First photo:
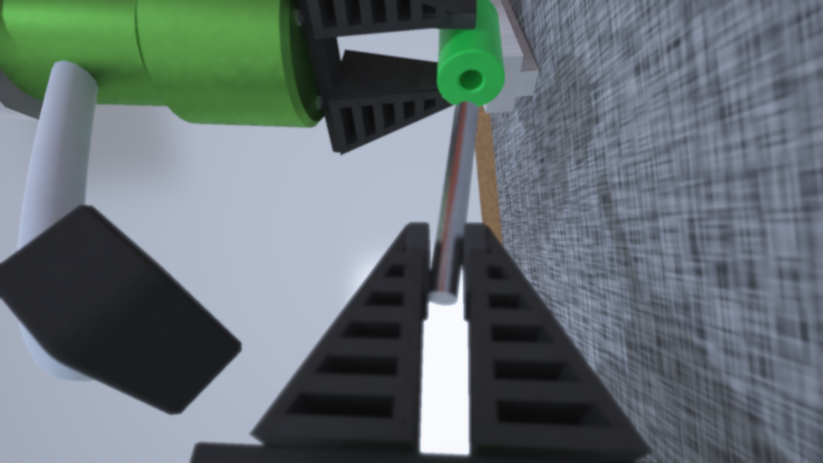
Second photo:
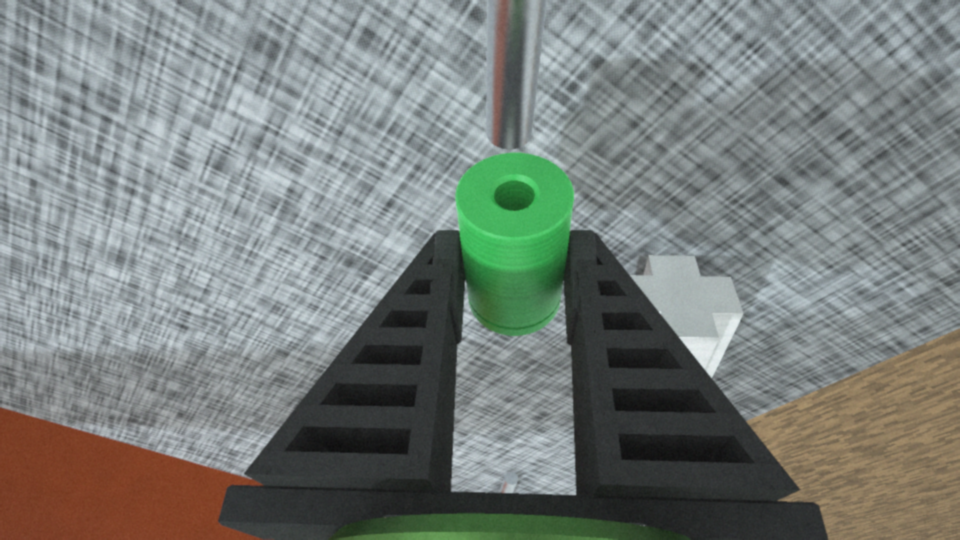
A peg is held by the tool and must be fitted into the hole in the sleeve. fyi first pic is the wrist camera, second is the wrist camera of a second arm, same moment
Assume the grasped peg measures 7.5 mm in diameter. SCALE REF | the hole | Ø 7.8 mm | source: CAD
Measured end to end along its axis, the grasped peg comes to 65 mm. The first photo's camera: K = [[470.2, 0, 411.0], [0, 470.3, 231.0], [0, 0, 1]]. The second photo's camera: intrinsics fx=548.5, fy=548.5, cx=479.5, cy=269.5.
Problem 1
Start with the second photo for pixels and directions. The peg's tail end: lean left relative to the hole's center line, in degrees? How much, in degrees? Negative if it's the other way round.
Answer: -3

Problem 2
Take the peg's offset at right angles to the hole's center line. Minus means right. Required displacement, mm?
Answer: -1 mm

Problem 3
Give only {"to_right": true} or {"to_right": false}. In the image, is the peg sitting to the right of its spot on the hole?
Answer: {"to_right": false}

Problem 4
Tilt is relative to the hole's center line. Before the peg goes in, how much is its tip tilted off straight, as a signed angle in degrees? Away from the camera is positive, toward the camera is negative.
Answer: +6°

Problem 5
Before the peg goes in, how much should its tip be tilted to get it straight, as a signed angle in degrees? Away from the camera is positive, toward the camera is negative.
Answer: -6°

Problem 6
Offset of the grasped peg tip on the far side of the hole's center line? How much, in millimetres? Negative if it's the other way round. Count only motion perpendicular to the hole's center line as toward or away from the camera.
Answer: -2

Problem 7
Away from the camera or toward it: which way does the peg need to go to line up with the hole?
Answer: away
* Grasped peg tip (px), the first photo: [466, 110]
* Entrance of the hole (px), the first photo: [470, 81]
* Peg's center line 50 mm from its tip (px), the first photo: [449, 246]
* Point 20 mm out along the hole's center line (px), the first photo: [472, 121]
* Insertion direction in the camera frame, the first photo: [0.05, -0.80, 0.60]
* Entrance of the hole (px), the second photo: [514, 192]
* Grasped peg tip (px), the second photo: [508, 131]
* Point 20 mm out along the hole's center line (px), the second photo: [514, 105]
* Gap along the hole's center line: 16 mm
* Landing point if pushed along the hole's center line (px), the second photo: [509, 199]
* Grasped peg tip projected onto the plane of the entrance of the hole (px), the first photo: [465, 79]

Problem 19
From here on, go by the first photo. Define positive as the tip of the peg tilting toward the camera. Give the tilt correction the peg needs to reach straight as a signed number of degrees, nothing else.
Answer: -2
